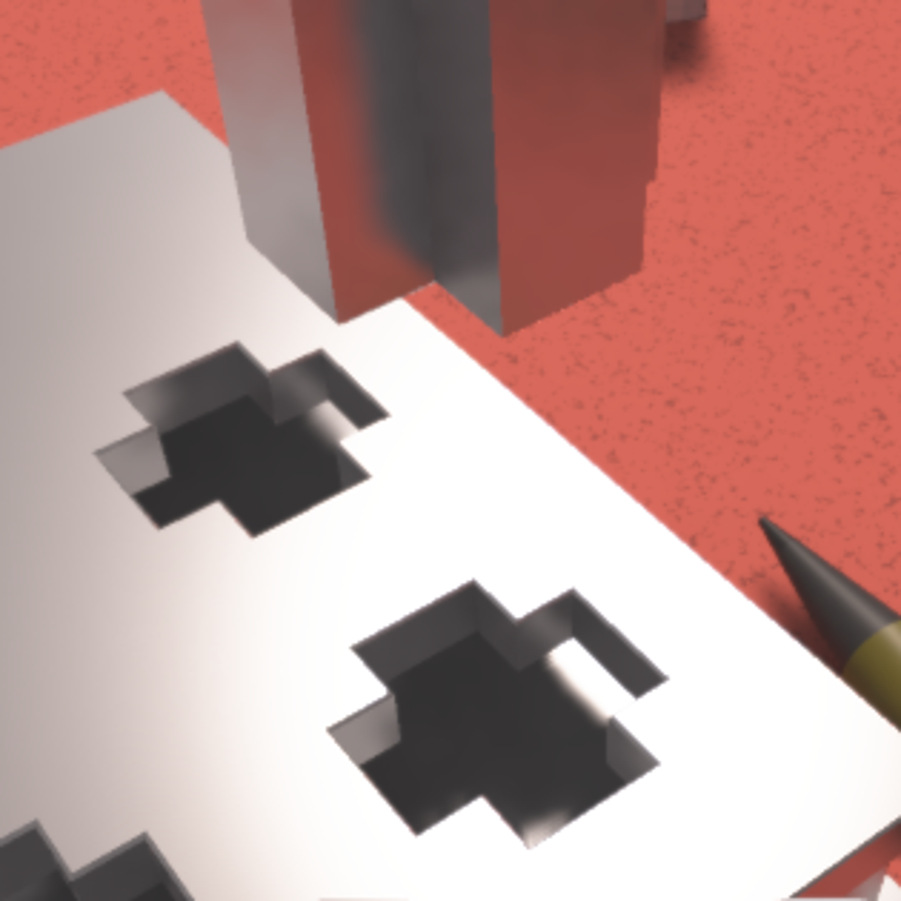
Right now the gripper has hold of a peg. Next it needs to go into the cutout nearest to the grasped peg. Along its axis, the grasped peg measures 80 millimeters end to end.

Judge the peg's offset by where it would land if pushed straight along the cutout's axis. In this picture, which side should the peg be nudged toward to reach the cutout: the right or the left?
It should be nudged toward the right.

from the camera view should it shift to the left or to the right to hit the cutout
to the right
